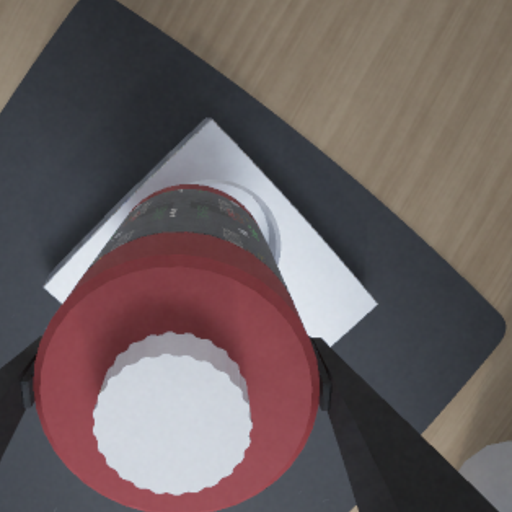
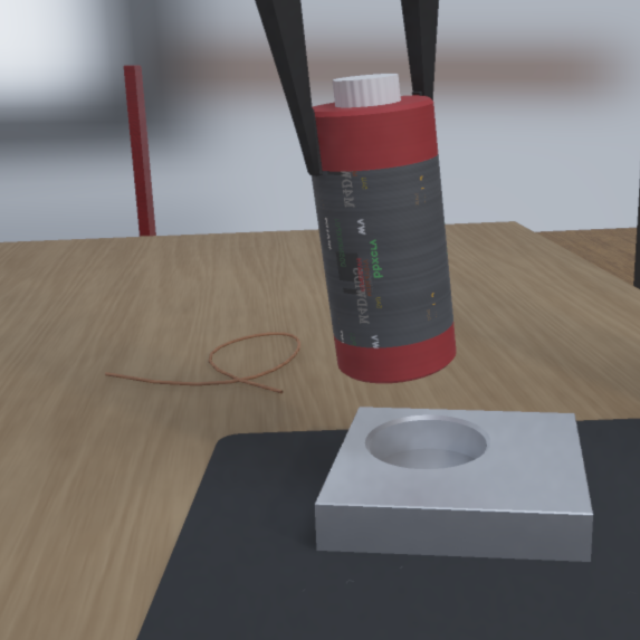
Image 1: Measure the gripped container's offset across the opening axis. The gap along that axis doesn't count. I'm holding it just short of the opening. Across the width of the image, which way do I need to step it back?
To the right.
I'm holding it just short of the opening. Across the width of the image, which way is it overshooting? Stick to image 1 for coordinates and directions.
To the left.
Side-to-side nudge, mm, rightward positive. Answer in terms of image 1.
14.6 mm
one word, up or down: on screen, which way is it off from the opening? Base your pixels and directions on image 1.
up
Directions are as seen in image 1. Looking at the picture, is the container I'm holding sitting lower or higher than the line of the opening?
higher
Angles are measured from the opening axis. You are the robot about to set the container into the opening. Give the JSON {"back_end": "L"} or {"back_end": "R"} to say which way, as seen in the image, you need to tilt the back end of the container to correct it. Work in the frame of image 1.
{"back_end": "R"}
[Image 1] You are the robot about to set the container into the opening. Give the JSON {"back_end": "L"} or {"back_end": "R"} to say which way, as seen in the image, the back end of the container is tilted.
{"back_end": "L"}
